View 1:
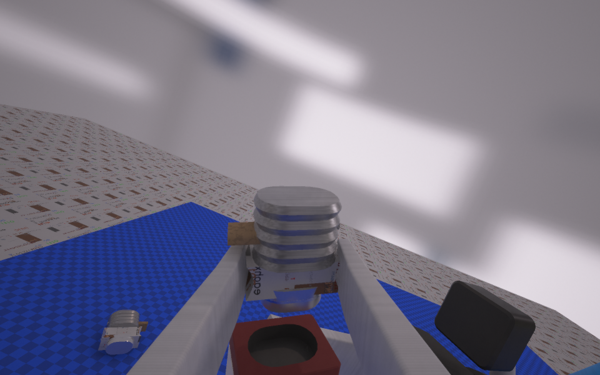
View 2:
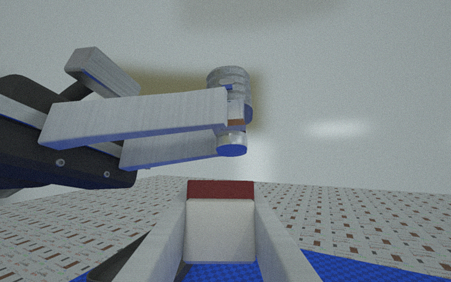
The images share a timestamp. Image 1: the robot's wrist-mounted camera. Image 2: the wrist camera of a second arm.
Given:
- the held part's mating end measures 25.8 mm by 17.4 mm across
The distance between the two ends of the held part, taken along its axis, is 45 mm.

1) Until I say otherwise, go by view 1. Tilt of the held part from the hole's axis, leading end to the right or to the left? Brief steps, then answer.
Leading end at [290, 297]
30 mm back along its center line: [295, 231]
If it were straight, that would be at [301, 230]
The difference has a component of 5.4 px to the left
At about 2.56 px/mm, that's 5.4 / 2.56 = 2.1 mm
Its rear end leans asin(2.1 / 30) = 4° that way, so its leading end points to the right
Answer: Right
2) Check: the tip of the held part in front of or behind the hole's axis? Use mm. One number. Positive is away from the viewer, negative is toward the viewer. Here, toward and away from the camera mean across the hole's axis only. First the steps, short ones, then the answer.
View 1: leading end at [290, 297], hole at [283, 343]
View 2: leading end at [231, 151], hole at [220, 181]
Let g be the gap along the axis, d the offset away from view 1's camera, and s the offset to the right in view 1
s ≈ -0.3 mm
In view 1 it looks 16.5 mm out along the axis: 0.75 g + 0.67 d = 16.5
In view 2 it looks 5.9 mm across the axis (right is positive): 0.91 d - 0.41 s = 5.9
Solving: g = 16.3 mm, d = 6.3 mm
Answer: 6.3
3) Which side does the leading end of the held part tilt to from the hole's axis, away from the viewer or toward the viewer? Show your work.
Leading end at [290, 297]
30 mm back along its center line: [295, 231]
If it were straight, that would be at [301, 230]
The difference has a component of 2.2 px toward the viewer
At about 0.9 px/mm, that's 2.2 / 0.9 = 2.4 mm
Its rear end leans asin(2.4 / 30) = 5° that way, so its leading end points away from the viewer
Answer: Away
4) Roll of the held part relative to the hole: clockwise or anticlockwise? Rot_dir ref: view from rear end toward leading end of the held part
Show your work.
Across its leading end, its midline runs from [261, 300] to [317, 294]
Matched to the hole, that would run from [261, 302] to [316, 292]
So it's rolled about 7° clockwise
Answer: Clockwise
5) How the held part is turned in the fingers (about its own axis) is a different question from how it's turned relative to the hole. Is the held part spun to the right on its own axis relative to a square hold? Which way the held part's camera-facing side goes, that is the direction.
Yes
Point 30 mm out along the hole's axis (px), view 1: [294, 276]
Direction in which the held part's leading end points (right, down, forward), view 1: [-0.08, 0.96, 0.27]
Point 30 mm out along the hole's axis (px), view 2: [221, 128]
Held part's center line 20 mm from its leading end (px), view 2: [230, 118]
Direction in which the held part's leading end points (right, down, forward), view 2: [0.04, 0.94, -0.34]
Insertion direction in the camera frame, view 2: [-0.01, 0.97, -0.24]
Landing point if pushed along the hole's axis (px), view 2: [231, 181]
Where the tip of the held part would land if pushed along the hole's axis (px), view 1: [284, 331]
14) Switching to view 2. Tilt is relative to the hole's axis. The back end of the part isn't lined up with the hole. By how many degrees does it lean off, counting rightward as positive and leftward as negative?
-3°
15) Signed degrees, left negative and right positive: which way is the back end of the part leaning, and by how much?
-3°
